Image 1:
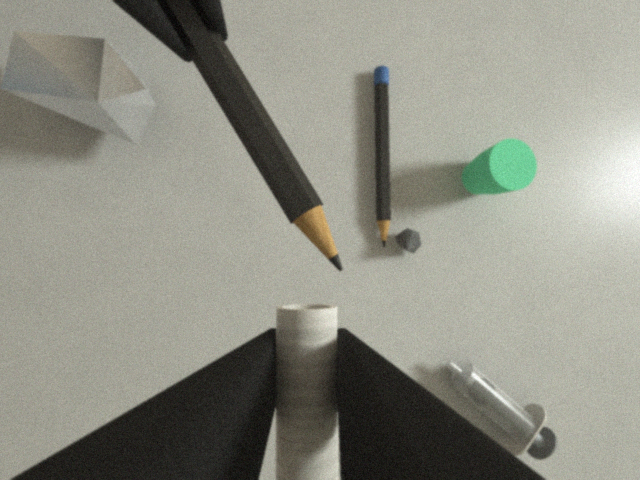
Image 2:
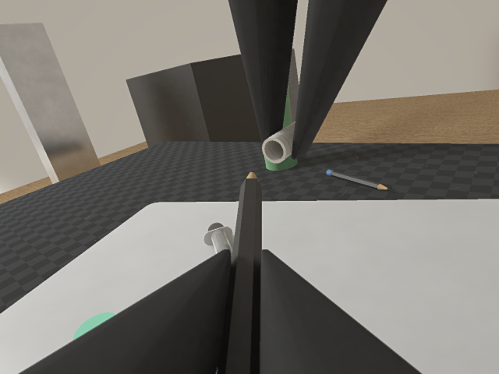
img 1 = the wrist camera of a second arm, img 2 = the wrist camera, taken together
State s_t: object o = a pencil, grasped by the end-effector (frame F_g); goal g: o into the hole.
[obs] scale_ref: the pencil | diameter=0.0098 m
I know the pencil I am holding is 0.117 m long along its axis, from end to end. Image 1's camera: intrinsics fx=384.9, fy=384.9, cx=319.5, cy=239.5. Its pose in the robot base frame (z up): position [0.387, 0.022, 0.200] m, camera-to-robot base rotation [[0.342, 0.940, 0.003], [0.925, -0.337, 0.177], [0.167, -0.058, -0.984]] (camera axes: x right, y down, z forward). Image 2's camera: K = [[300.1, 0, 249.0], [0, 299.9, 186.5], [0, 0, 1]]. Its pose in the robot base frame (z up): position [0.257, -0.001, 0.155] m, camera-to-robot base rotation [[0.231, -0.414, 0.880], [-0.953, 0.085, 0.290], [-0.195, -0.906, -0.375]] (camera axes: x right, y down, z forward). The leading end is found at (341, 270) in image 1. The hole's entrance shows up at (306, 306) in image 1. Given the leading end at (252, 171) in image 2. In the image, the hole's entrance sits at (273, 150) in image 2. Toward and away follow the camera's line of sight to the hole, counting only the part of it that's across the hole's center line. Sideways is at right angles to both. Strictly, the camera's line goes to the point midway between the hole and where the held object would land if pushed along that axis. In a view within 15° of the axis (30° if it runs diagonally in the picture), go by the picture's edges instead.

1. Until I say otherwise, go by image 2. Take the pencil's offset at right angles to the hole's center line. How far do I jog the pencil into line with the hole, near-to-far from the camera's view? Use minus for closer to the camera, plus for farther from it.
-12.7 mm
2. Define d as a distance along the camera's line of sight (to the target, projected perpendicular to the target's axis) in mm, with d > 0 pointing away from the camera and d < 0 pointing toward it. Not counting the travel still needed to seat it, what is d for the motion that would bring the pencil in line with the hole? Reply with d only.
-12.7
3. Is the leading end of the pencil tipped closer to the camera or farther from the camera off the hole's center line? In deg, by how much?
farther, 25.0°
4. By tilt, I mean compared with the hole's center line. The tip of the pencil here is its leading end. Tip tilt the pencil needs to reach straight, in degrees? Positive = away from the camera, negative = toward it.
-25.0°
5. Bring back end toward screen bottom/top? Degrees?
Toward screen top, 18.9°
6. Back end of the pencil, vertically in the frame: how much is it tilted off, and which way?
18.9°, down
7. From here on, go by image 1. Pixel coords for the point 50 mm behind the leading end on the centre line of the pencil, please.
(241, 105)
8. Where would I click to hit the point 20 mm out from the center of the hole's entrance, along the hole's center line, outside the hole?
(306, 218)
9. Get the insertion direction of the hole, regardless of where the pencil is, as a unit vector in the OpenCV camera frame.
[0.00, 1.00, -0.07]
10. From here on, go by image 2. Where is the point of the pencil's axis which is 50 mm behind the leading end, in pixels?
(248, 229)
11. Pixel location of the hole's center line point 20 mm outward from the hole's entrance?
(252, 165)
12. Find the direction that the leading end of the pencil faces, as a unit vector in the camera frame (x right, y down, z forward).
[0.04, -0.47, 0.88]
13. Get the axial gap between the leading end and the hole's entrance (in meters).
0.0080 m
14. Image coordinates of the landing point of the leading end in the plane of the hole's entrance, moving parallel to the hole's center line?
(260, 165)
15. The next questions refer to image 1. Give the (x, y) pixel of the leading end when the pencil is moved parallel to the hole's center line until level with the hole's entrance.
(341, 302)
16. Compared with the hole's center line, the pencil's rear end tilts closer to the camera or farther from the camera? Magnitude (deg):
closer, 0.9°
